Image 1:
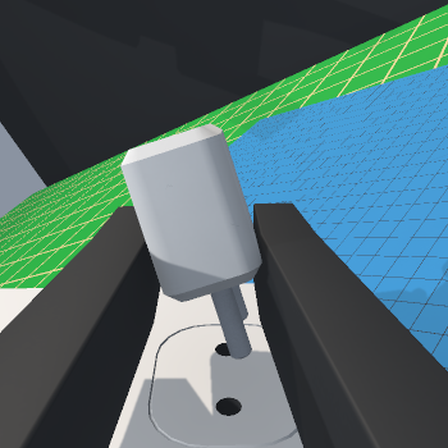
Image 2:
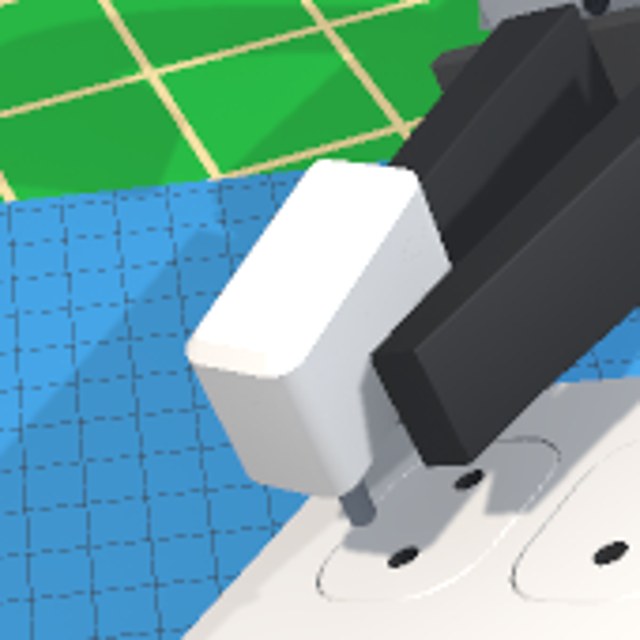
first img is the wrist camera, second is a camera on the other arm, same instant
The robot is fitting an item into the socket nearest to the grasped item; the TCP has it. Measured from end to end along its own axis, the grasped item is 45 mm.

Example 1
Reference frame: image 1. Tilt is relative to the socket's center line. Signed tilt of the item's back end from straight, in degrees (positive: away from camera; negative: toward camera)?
+11°

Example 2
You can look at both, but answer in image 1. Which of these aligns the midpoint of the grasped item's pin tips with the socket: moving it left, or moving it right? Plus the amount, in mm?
3.1 mm left

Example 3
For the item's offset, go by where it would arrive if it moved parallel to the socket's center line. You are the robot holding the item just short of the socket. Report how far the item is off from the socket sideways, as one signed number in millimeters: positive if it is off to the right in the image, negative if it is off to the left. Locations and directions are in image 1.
+3.1 mm

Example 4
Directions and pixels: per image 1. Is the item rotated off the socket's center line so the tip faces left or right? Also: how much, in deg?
17° right

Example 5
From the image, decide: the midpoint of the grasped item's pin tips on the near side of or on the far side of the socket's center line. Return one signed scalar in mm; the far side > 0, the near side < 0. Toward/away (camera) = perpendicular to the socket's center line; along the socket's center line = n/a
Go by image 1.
0.6

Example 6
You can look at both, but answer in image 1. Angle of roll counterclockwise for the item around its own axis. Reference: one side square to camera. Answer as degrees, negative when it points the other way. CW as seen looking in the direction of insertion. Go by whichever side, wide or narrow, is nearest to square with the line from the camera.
-6
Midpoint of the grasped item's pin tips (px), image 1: [241, 335]
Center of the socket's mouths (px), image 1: [227, 375]
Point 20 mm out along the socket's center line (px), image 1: [226, 292]
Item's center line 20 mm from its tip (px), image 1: [212, 247]
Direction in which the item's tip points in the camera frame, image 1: [0.31, 0.95, 0.06]
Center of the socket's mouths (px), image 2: [436, 518]
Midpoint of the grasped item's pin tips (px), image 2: [393, 470]
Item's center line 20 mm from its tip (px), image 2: [353, 379]
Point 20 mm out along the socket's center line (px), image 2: [380, 409]
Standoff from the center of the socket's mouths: 9.5 mm
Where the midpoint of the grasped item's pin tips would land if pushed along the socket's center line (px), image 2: [420, 520]
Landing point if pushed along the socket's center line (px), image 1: [241, 373]

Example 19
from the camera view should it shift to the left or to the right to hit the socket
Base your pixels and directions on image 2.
to the right

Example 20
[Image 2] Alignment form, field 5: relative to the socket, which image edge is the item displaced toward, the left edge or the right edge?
Left edge
